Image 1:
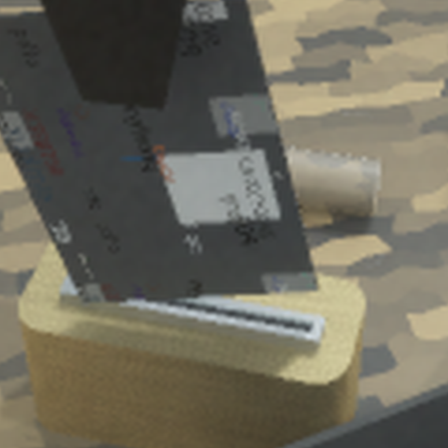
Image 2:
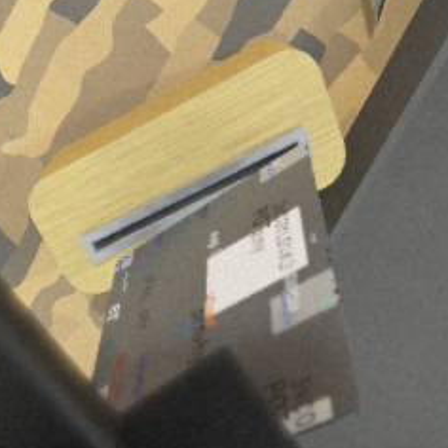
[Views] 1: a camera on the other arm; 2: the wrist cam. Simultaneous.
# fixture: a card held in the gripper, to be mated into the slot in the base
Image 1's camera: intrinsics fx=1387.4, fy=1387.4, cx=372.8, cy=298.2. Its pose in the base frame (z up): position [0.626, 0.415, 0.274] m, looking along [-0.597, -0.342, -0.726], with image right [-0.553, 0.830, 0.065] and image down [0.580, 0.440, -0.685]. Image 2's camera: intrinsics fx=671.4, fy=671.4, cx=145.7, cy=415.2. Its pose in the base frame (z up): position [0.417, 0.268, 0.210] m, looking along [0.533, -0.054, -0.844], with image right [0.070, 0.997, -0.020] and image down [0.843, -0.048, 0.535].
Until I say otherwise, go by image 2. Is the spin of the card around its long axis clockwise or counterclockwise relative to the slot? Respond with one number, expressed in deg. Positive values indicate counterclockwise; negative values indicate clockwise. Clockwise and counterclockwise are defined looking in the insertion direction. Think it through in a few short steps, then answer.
Across its leading end, its midline runs from (122, 258) to (301, 145)
Matched to the slot, that would run from (113, 245) to (308, 161)
So it's rolled about 10° counterclockwise
=> 10
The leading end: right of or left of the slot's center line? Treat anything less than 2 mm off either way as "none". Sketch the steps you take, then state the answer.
Leading end at (205, 206), slot at (192, 199)
Gap along the axis ≈ 4.9 mm
Pushed straight in, it lands at (204, 200)
Its miss has a component of 11.4 px right
Scale that way ≈ 4.04 px/mm
Offset = 11.4 / 4.04 = 2.8 mm
=> Right
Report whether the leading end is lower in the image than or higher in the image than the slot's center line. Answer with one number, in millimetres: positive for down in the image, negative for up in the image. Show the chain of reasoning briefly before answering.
Leading end at (205, 206), slot at (192, 199)
Gap along the axis ≈ 4.9 mm
Pushed straight in, it lands at (204, 200)
Its miss has a component of 1.3 px down in the image
Scale that way ≈ 4.11 px/mm
Offset = 1.3 / 4.11 = 0.3 mm
=> 0.3
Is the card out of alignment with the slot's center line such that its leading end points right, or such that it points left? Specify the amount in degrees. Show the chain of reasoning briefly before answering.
Leading end at (205, 206)
50 mm back along its center line: (199, 332)
If it were straight, that would be at (220, 282)
The difference has a component of 17.6 px left
At about 5.46 px/mm, that's 17.6 / 5.46 = 3.2 mm
Its tail end leans asin(3.2 / 50) = 4° that way, so its leading end points right
=> Right, 4°
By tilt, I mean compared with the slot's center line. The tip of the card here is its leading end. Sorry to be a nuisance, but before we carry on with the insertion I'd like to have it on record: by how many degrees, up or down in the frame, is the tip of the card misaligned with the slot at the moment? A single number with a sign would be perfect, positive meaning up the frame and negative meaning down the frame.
+12°
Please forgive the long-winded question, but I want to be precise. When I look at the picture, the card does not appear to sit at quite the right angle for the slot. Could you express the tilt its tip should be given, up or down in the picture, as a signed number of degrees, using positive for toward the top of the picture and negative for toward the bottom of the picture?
-12°
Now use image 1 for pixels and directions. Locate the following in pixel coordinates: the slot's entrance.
(192, 304)
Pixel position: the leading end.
(200, 296)
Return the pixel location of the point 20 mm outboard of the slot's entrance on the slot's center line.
(189, 241)
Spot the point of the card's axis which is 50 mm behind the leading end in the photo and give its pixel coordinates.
(145, 146)
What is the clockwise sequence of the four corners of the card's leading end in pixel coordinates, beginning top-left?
(89, 300), (313, 289), (312, 292), (88, 303)
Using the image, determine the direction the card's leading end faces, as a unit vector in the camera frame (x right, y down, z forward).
[0.12, 0.59, 0.80]
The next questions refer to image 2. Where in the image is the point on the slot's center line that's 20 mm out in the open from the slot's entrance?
(196, 222)
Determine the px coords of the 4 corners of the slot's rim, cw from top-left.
(93, 243), (296, 142), (300, 151), (97, 251)
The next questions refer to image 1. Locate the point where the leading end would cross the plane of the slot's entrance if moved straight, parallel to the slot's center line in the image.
(200, 311)
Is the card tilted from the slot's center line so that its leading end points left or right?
Right
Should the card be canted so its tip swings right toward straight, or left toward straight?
Left
